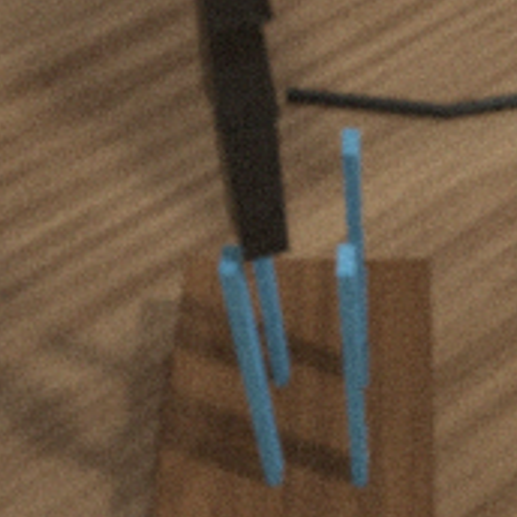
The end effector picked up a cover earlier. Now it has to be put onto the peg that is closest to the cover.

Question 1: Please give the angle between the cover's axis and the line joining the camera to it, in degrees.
41
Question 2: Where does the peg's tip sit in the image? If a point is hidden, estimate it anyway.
(229, 259)
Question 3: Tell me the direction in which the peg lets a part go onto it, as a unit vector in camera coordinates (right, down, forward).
[-0.02, 0.49, 0.87]
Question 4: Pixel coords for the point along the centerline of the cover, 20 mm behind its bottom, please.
(244, 125)
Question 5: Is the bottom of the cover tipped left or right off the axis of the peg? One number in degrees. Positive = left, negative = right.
+1
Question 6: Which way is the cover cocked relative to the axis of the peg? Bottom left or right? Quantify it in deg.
1° left
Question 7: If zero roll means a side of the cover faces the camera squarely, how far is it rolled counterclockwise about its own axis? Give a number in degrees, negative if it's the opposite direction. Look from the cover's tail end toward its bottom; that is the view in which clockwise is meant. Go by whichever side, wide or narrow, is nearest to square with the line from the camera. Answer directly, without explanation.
+9
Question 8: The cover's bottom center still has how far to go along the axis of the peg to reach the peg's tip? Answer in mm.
1 mm
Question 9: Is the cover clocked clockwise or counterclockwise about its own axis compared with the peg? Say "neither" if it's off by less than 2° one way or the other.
Counterclockwise
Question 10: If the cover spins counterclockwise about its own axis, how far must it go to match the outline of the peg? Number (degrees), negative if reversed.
-19
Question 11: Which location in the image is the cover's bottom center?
(259, 234)
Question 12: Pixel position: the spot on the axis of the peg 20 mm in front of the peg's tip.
(206, 152)
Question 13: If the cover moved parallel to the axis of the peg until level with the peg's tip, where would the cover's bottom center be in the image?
(259, 237)
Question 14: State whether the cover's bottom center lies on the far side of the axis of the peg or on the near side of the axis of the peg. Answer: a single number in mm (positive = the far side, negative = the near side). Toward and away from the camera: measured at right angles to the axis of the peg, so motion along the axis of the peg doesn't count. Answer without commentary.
+3
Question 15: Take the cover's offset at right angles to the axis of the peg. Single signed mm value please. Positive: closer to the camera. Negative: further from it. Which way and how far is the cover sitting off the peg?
-3
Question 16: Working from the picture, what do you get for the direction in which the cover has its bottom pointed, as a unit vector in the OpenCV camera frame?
[-0.04, 0.49, 0.87]
